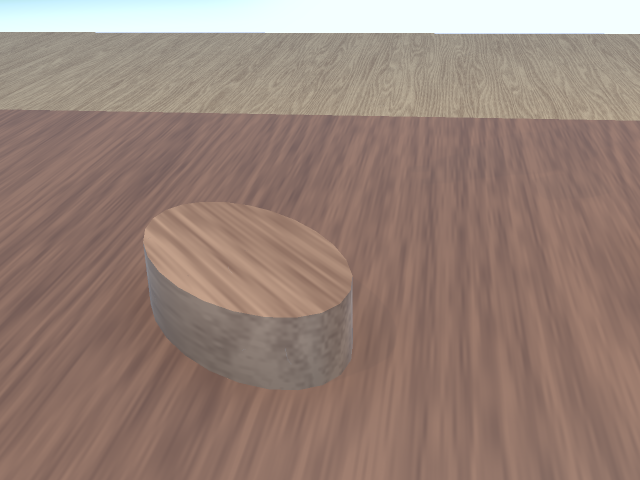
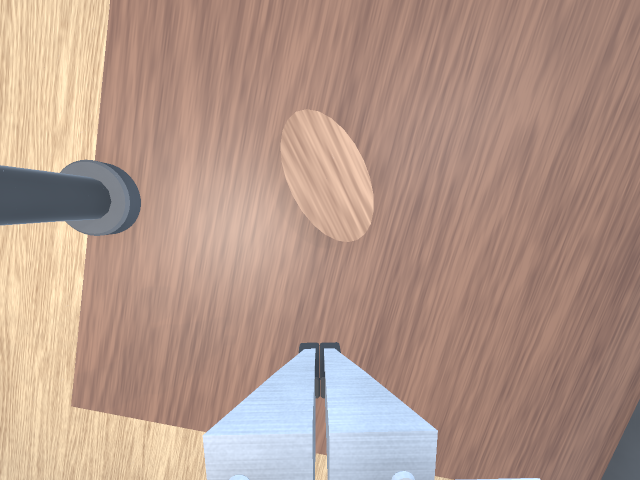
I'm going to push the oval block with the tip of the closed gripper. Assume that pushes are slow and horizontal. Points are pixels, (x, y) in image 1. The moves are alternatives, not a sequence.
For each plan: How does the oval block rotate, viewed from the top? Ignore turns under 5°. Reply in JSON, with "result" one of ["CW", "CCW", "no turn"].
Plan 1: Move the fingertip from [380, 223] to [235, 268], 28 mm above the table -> {"result": "no turn"}
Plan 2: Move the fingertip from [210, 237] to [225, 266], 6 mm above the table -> {"result": "no turn"}
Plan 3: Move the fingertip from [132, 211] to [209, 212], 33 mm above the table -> {"result": "CW"}
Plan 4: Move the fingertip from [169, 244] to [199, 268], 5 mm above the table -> {"result": "no turn"}
